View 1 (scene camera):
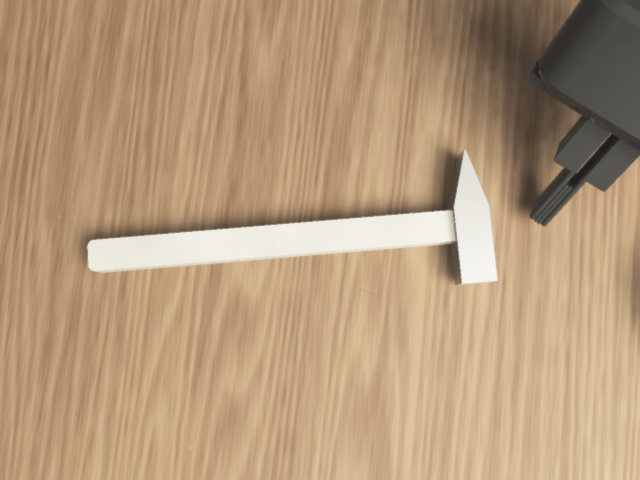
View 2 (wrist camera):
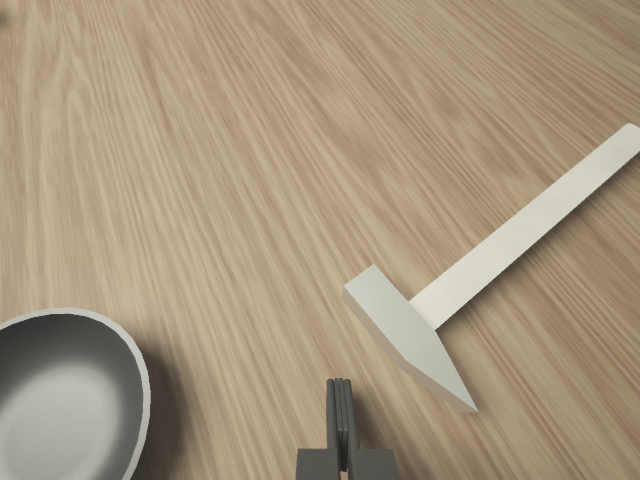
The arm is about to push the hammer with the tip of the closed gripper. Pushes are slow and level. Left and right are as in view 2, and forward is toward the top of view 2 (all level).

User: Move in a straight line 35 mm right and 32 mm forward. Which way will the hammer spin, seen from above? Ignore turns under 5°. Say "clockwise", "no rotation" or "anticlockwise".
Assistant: no rotation
